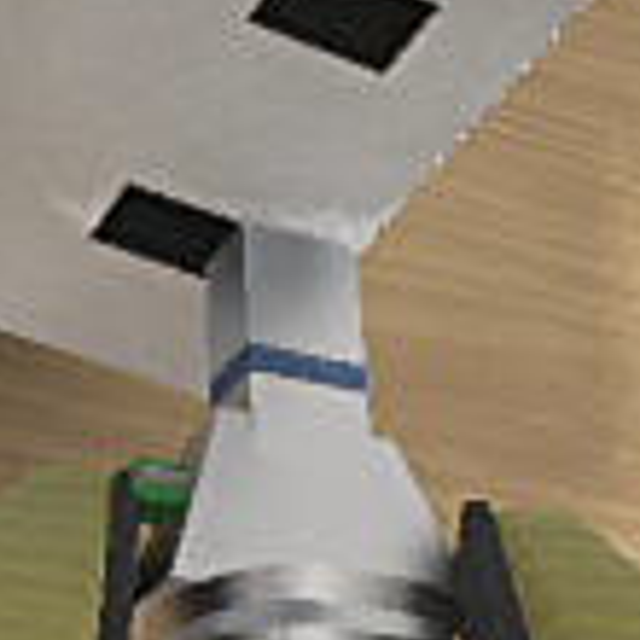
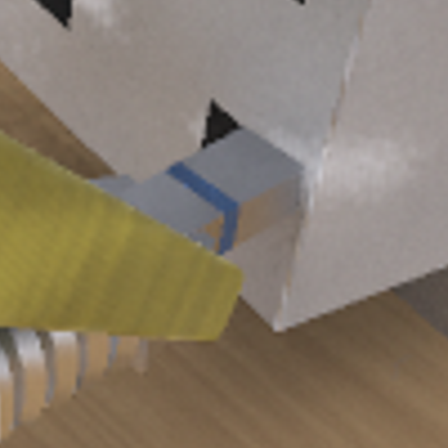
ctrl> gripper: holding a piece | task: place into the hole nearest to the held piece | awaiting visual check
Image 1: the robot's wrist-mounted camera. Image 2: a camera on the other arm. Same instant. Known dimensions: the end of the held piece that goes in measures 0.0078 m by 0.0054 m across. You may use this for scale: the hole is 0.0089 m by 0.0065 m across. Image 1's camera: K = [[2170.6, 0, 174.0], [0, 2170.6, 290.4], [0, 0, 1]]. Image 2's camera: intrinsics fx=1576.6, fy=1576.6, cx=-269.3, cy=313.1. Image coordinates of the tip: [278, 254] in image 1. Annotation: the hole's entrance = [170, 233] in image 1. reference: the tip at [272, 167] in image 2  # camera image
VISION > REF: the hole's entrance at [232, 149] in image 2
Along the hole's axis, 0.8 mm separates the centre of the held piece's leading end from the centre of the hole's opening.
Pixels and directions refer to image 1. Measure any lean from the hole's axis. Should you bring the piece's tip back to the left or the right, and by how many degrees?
The right, 6.3°
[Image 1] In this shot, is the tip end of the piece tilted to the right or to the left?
It's tilted to the left.
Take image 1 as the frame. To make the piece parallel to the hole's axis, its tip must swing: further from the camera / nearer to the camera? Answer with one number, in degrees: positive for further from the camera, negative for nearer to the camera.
6.0
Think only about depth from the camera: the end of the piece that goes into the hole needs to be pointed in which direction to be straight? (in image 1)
Away from the camera
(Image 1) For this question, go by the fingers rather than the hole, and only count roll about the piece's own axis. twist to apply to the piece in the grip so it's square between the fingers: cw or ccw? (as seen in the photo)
ccw
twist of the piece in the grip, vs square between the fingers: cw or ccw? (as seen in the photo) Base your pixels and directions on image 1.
cw
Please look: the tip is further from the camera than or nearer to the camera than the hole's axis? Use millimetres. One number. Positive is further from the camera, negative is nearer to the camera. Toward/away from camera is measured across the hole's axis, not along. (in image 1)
0.2
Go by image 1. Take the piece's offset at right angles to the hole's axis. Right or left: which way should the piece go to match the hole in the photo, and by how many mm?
Left, 6.9 mm
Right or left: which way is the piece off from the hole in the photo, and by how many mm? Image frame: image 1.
Right, 6.9 mm
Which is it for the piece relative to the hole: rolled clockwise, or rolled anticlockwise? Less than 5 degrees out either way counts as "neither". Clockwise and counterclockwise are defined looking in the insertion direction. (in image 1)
neither
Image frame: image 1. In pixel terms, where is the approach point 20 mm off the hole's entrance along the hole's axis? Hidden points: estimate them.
[142, 504]
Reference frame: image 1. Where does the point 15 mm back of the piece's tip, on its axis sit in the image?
[292, 469]
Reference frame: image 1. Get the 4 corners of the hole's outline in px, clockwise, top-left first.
[127, 181], [257, 228], [211, 282], [85, 238]
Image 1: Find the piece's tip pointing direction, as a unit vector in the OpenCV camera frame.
[-0.03, -0.86, 0.52]
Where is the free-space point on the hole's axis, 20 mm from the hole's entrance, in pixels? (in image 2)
[60, 208]
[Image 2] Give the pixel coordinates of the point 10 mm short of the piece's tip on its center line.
[194, 211]
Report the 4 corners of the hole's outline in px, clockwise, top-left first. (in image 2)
[210, 98], [267, 147], [255, 199], [200, 150]
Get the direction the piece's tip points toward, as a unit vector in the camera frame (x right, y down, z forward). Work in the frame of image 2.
[0.84, -0.44, 0.32]
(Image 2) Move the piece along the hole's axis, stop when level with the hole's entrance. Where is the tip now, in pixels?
[279, 165]
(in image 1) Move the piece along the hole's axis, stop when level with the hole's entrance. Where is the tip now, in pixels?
[279, 244]
